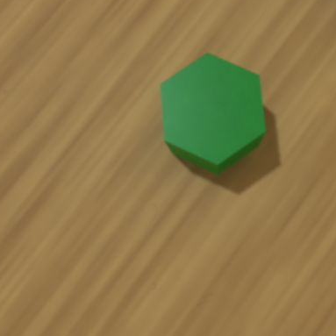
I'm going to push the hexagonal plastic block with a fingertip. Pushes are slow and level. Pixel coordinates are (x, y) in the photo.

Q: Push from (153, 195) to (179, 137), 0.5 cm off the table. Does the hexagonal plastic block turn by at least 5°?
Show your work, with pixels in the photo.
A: In the photo, it goes mostly up.
The center of mass is at (212, 116). Projected to the push's height, it's at (213, 122).
The push's line passes left of the center of mass.
Pushing up, left of the center of mass, turns it clockwise.
Answer: Yes
